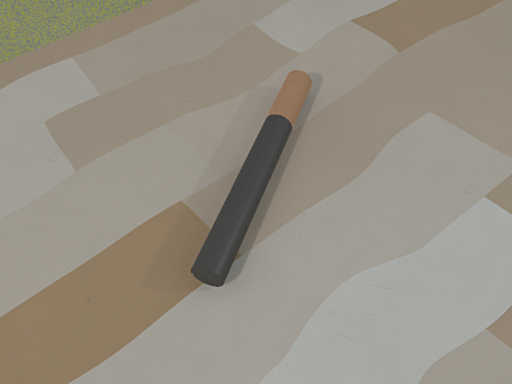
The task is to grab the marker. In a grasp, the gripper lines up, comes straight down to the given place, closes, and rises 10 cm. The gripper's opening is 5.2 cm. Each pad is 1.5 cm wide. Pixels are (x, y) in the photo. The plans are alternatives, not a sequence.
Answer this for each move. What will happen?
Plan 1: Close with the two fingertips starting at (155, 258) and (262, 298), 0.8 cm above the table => It's held firmly, and lifts cleanly.
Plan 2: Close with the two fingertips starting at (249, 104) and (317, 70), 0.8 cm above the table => It slips out as the fingers close.
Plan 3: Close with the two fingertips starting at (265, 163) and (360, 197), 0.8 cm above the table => A finger hits the marker on the way in.
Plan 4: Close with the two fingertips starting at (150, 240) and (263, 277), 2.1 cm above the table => The fingers miss it, and close on air.
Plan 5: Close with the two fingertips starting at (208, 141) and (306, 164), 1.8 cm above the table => The fingers miss it, and close on air.
